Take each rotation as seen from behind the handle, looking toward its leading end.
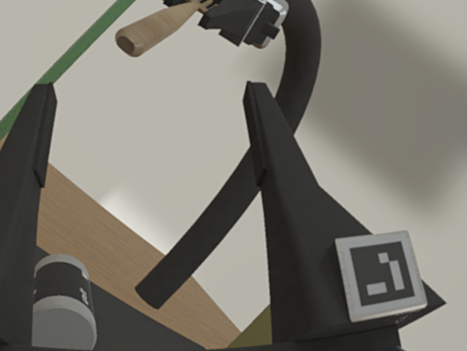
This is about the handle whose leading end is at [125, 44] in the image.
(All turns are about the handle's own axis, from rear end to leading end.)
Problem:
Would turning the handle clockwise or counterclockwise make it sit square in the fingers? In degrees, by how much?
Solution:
10° clockwise
